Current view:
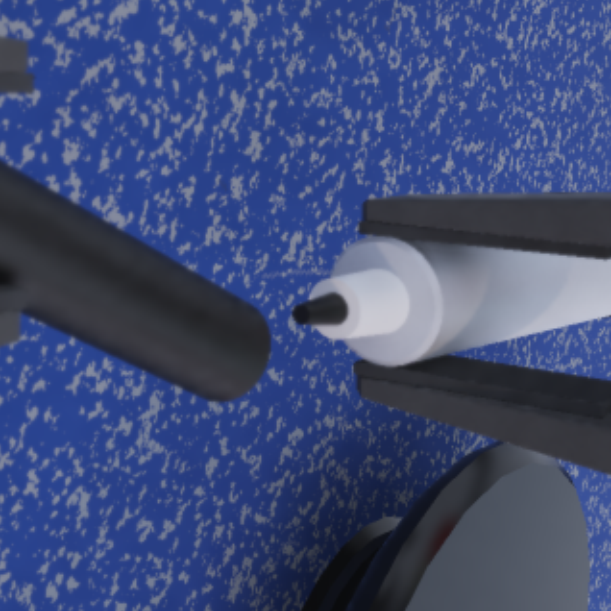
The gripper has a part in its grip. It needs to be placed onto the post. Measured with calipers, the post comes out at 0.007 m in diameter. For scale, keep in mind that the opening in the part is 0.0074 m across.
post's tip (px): (300, 314)
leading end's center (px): (226, 350)
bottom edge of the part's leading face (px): (227, 402)
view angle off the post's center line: 35°
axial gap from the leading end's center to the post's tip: 12.1 mm
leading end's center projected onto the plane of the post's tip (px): (298, 336)
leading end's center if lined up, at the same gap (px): (228, 326)
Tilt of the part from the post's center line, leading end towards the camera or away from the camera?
away
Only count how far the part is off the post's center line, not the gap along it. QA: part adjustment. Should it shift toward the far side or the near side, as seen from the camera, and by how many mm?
Near side, 0.8 mm
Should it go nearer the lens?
Yes
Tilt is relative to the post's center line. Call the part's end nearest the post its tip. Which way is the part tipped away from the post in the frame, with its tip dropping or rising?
dropping
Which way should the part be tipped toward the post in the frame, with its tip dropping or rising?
rising
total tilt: 23°
